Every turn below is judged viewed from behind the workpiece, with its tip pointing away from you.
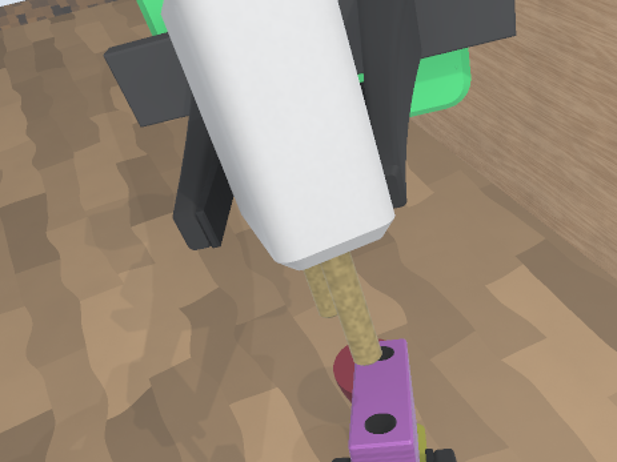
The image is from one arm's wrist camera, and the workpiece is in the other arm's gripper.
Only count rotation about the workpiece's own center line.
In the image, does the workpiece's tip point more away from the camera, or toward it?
away

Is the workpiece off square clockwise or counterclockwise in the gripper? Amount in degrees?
counterclockwise, 22°
